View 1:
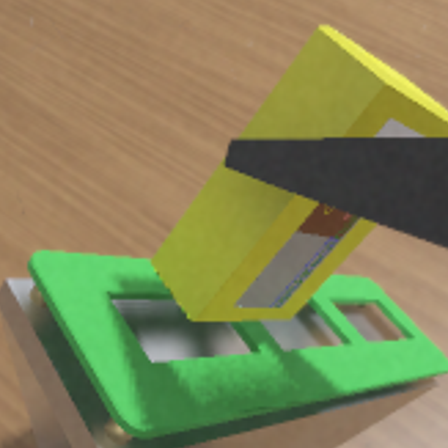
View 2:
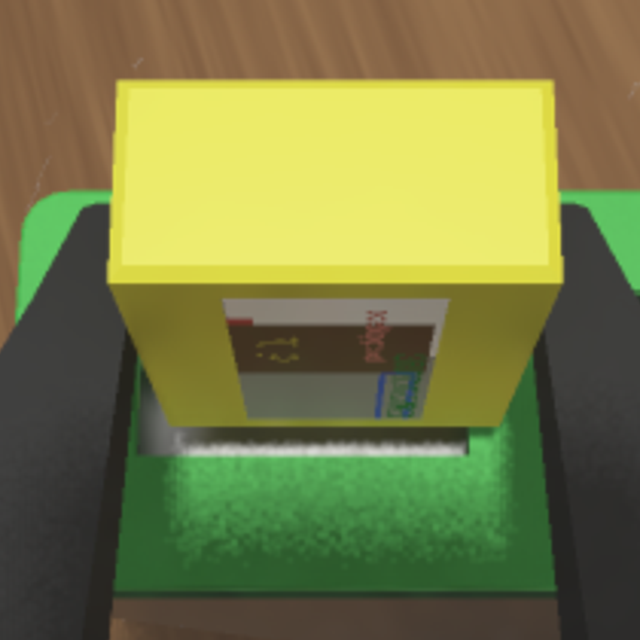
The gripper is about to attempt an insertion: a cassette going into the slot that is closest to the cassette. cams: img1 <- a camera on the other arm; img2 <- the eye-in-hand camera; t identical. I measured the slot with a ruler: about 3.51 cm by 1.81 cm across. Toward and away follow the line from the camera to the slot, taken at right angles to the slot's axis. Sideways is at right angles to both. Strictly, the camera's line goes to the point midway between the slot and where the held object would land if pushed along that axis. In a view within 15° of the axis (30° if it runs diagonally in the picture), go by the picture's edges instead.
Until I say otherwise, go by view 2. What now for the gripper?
Shift the cassette 3.3 mm left. Then guide it straight in.
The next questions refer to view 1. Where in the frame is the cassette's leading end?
[221, 296]
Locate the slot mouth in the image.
[189, 324]
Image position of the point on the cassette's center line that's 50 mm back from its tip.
[388, 91]
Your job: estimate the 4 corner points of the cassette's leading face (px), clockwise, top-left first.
[153, 269], [246, 275], [282, 319], [190, 321]
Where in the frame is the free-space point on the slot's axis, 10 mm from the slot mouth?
[215, 290]
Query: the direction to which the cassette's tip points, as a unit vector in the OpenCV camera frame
[-0.54, 0.71, 0.46]
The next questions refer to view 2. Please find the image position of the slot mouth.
[303, 371]
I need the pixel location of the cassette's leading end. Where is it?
[334, 351]
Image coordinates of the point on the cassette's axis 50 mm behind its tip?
[335, 187]
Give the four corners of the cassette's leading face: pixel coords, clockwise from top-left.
[185, 286], [483, 286], [487, 418], [181, 418]
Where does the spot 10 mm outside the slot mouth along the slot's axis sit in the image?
[301, 347]
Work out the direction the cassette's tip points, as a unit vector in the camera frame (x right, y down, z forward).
[0.00, 0.35, 0.94]
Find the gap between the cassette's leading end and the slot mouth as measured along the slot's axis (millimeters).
8.5 mm
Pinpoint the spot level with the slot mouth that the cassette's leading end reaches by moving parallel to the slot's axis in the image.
[334, 371]
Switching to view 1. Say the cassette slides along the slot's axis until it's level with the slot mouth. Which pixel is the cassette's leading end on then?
[199, 324]
